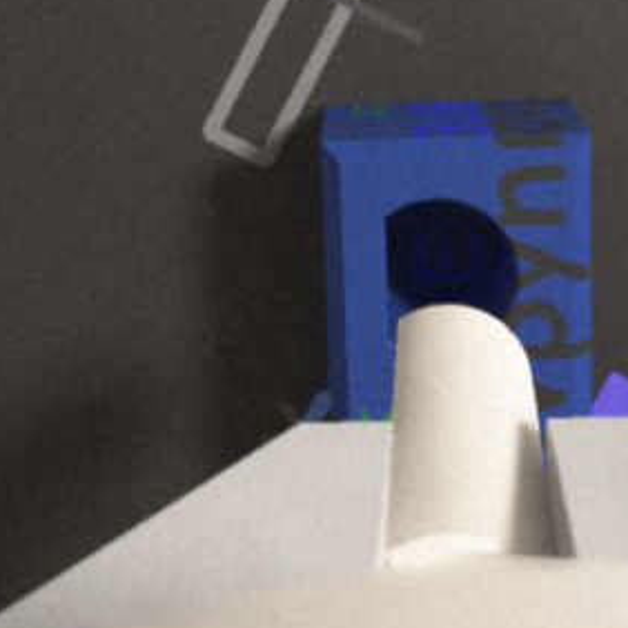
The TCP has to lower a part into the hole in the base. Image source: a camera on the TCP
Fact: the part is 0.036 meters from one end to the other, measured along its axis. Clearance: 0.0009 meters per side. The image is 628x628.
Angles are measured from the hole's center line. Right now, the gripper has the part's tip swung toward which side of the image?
Right
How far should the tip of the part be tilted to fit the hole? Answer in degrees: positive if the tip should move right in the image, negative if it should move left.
-2°
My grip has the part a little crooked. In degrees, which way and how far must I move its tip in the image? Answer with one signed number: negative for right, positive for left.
2°
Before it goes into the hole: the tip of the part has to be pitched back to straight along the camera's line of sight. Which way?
Away from the lens
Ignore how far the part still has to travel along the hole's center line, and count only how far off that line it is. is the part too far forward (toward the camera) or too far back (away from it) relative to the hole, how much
too far back, 2 mm
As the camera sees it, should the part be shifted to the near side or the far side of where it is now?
the near side
